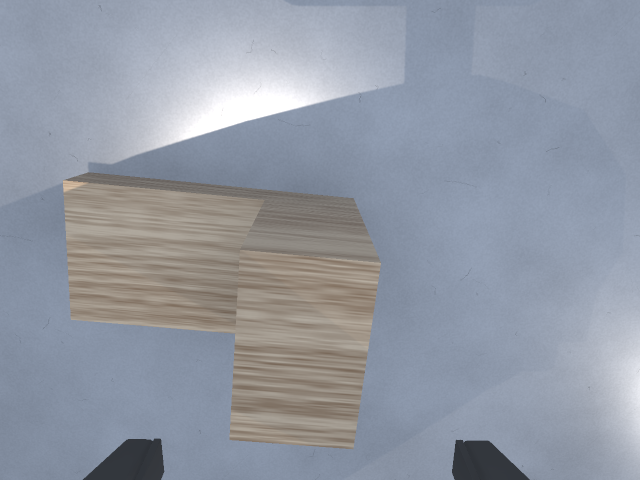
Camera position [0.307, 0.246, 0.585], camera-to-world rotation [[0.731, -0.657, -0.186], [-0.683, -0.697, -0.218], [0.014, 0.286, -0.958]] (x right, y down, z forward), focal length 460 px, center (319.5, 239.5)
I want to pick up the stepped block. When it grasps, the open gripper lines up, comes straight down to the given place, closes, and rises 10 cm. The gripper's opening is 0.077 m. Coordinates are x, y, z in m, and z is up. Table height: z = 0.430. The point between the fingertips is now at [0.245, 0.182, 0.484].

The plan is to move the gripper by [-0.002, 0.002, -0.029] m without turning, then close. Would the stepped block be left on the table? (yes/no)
yes

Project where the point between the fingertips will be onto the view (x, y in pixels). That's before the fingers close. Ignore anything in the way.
[299, 390]
